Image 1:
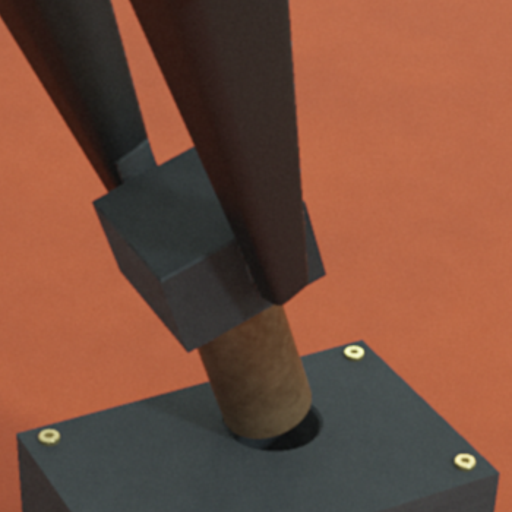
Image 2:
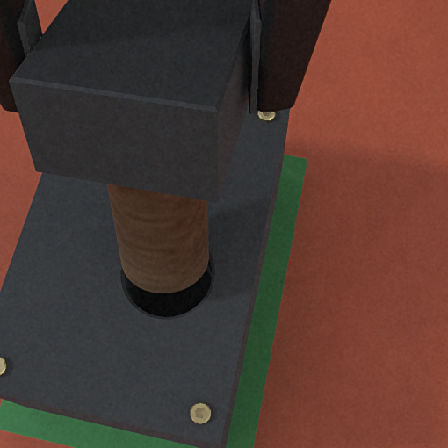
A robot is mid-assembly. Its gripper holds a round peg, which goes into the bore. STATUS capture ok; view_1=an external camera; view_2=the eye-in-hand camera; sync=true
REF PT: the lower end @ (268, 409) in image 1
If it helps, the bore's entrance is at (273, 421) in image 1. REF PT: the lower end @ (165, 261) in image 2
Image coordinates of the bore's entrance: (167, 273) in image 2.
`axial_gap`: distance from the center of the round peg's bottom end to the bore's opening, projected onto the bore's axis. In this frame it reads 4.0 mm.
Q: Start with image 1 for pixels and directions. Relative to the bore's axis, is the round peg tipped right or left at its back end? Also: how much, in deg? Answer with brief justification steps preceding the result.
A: Lower end at (268, 409)
50 mm back along its center line: (208, 238)
If it were straight, that would be at (276, 205)
The difference has a component of 65.6 px left
At about 5.03 px/mm, that's 65.6 / 5.03 = 13.0 mm
Its back end leans asin(13.0 / 50) = 15° that way, so its lower end points right
Answer: 15° left
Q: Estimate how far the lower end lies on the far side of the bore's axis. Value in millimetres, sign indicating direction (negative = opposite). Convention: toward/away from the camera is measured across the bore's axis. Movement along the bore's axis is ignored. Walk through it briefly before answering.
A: Image 1: lower end at (268, 409), bore at (273, 421)
Image 2: lower end at (165, 261), bore at (167, 273)
Let g be the gap along the axis, d the offset away from image 1's camera, and s the offset to the right in image 1
s ≈ -1.1 mm
In image 1 it looks 2.6 mm out along the axis: 0.81 g + 0.58 d = 2.6
In image 2 it looks 2.7 mm out along the axis: 0.32 g - 0.83 d - 0.45 s = 2.7
Solving: g = 4.0 mm, d = -1.1 mm
Answer: -1.1
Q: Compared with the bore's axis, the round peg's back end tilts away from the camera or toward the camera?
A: Toward
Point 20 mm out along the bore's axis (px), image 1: (276, 345)
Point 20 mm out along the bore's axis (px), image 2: (157, 243)
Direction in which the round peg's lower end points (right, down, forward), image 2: [0.00, 0.65, 0.76]
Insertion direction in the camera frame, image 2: [0.04, 0.37, 0.93]
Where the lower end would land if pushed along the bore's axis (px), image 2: (167, 266)
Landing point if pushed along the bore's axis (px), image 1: (268, 424)
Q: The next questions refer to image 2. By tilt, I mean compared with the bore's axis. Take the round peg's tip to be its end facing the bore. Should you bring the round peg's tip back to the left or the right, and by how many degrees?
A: The right, 8°
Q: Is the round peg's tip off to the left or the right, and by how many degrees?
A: The left, 8°
